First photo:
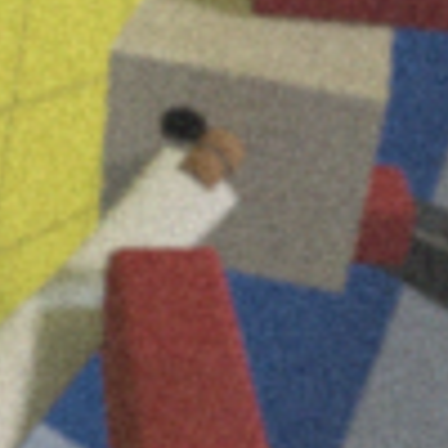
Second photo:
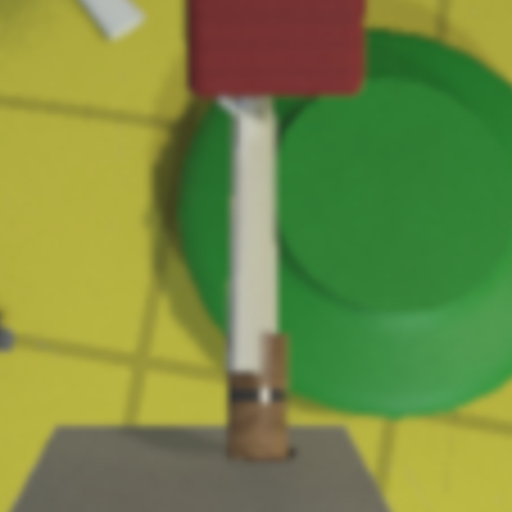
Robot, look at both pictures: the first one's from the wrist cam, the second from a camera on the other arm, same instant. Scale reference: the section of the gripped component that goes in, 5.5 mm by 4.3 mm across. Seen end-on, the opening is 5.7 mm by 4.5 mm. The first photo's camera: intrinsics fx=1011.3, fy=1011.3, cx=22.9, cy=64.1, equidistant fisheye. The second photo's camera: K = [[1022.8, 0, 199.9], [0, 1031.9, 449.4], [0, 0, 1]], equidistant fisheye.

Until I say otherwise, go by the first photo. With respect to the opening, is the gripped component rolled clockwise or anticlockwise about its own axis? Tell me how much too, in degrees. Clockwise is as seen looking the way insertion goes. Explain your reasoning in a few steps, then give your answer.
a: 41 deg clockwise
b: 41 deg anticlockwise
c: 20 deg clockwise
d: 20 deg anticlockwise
Across its tip, its midline runs from (203, 135) to (242, 162)
Matched to the opening, that would run from (201, 141) to (244, 155)
So it's rolled about 20° clockwise
Answer: c
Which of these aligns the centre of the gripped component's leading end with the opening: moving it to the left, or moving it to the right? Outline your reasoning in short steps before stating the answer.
Tip at (222, 148), opening at (183, 128)
Gap along the axis ≈ 0.9 mm
Pushed straight in, it lands at (224, 144)
Its miss has a component of 43.9 px to the right
Scale that way ≈ 8.66 px/mm
Offset = 43.9 / 8.66 = 5.1 mm
Answer: left
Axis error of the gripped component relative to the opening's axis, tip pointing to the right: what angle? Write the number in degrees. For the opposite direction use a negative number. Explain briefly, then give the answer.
Tip at (222, 148)
30 mm back along its center line: (92, 292)
If it were straight, that would be at (159, 314)
The difference has a component of 70.6 px to the left
At about 10.98 px/mm, that's 70.6 / 10.98 = 6.4 mm
Its back end leans asin(6.4 / 30) = 12° that way, so its tip points to the right
Answer: 12
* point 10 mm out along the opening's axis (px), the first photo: (162, 174)
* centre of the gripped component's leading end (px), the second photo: (252, 457)
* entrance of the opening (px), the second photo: (261, 452)
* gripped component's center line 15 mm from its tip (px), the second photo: (253, 267)
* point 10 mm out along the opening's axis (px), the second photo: (263, 333)
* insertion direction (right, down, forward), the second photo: [0.00, 0.96, 0.27]
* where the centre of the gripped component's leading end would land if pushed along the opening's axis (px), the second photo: (252, 469)
